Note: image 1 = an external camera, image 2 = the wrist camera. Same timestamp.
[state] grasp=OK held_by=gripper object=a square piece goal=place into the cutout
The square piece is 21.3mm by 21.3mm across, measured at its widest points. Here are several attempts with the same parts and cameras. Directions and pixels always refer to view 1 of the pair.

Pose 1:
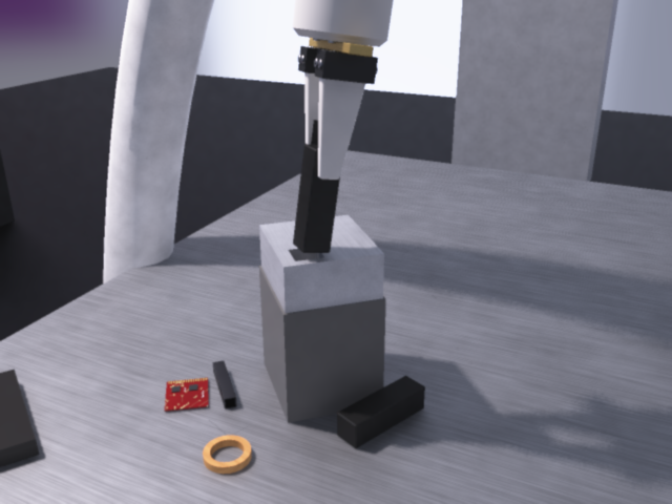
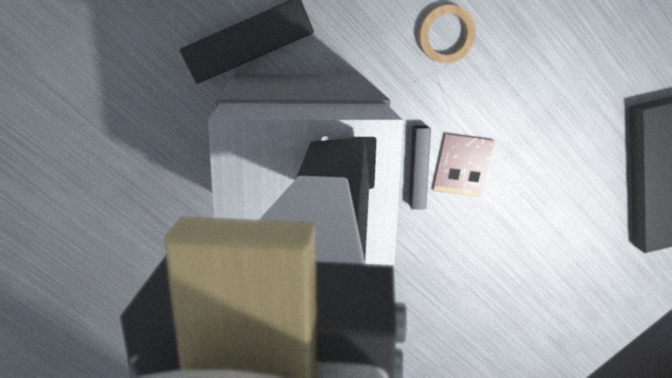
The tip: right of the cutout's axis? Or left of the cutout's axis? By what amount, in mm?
3.7 mm right
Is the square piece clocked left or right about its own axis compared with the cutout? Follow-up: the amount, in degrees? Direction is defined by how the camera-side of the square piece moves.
7 degrees right
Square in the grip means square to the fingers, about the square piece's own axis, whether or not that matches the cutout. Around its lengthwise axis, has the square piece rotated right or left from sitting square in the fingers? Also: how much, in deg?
6 degrees right
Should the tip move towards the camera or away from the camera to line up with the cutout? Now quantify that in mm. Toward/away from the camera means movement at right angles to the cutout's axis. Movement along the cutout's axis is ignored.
0.5 mm towards

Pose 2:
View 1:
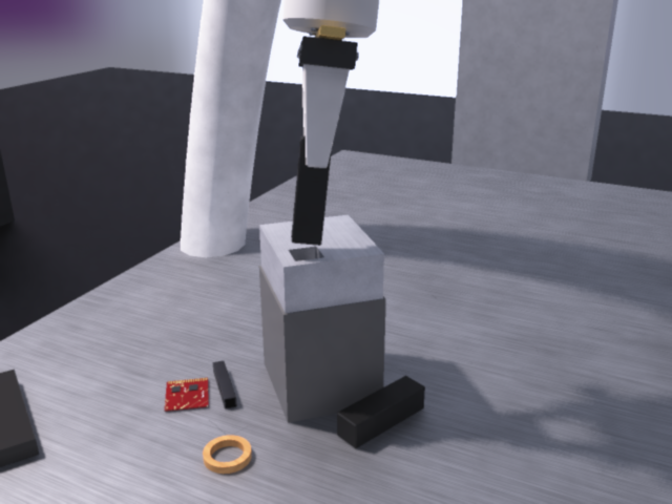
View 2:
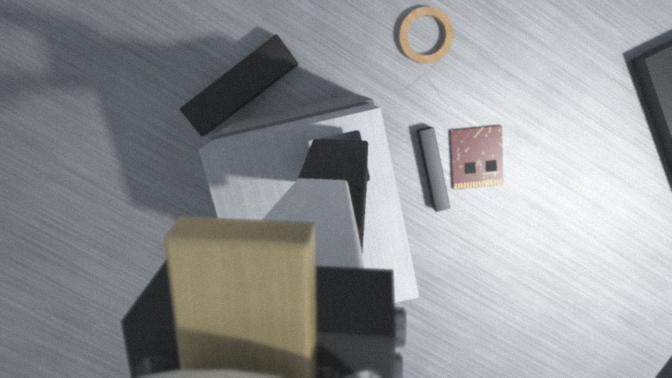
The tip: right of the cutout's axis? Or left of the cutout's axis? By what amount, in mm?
0.1 mm right
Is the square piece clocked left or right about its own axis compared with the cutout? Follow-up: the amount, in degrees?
13 degrees left
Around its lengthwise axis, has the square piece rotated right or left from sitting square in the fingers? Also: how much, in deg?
0 degrees
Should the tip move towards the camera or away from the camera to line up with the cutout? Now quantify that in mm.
0.0 mm
